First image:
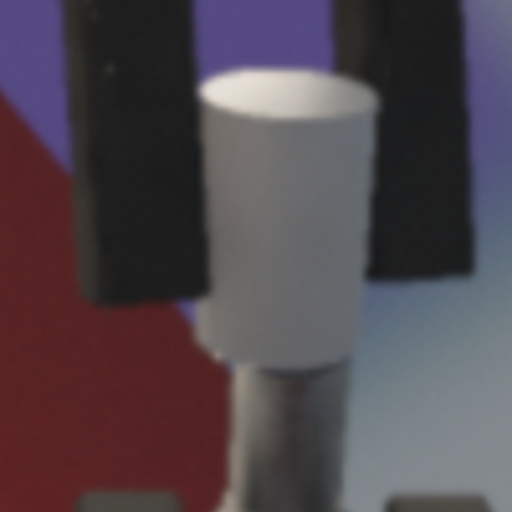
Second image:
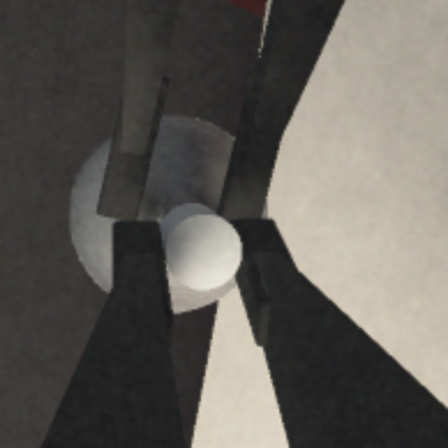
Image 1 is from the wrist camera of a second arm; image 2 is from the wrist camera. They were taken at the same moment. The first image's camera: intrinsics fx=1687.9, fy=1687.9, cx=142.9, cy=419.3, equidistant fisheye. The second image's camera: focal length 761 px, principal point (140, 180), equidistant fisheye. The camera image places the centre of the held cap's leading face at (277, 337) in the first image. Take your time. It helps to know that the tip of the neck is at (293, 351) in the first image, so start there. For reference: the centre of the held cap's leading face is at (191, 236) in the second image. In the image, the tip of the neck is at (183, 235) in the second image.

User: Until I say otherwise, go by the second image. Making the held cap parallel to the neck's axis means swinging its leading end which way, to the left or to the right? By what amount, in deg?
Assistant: 0 degrees
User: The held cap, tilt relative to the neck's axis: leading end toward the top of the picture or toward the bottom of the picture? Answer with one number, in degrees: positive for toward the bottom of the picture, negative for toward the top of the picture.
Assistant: 0
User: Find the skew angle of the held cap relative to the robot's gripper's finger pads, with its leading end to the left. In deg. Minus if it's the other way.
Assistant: 0
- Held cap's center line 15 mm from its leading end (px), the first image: (285, 187)
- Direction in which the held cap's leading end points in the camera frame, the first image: [-0.01, 0.89, 0.45]
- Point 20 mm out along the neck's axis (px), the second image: (192, 248)
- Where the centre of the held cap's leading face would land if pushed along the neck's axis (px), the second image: (190, 235)
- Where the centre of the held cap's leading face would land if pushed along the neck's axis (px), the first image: (276, 353)
